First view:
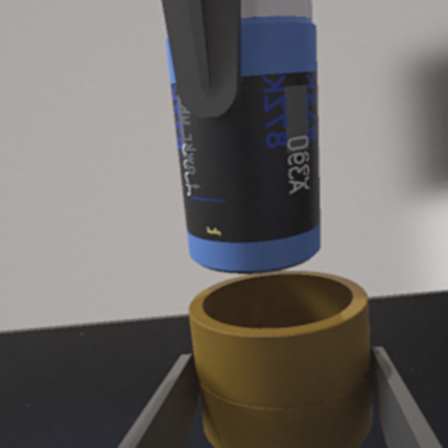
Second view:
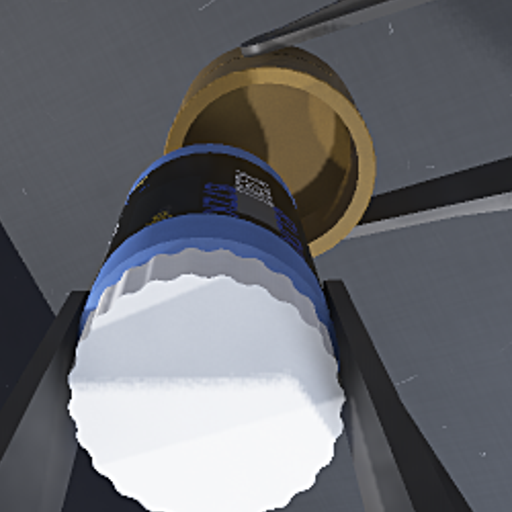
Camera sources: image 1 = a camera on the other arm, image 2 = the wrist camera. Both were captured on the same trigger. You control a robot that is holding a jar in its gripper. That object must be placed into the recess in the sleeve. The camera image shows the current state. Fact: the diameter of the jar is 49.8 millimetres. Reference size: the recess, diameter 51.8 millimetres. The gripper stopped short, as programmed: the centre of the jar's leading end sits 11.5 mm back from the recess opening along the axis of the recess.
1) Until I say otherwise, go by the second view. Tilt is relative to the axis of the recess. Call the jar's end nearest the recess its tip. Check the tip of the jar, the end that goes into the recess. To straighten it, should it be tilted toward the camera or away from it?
Toward the camera
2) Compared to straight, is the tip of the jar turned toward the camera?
No
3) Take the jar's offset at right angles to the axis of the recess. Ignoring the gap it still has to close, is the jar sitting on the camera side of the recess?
No
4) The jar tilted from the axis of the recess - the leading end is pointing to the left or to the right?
left
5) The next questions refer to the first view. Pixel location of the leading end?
(254, 251)
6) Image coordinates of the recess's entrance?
(276, 297)
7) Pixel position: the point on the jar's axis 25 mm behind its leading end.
(250, 187)
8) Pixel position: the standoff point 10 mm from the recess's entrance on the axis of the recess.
(274, 269)
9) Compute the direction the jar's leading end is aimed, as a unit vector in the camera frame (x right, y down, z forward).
[0.08, 0.95, 0.31]
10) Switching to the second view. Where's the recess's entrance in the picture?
(267, 170)
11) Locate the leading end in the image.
(209, 226)
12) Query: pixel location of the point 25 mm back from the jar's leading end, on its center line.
(208, 259)
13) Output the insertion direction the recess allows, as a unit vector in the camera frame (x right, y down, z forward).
[0.17, -0.25, 0.95]
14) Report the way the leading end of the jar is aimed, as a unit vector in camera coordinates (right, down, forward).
[0.12, -0.20, 0.97]
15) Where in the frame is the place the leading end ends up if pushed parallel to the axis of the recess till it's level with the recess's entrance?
(212, 212)
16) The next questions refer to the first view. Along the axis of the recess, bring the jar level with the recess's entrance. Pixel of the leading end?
(257, 280)
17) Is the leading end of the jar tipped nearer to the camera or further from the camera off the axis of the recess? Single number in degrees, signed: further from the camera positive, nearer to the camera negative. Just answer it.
3.8
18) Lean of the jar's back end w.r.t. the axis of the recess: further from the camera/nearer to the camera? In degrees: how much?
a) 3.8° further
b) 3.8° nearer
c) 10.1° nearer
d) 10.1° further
b
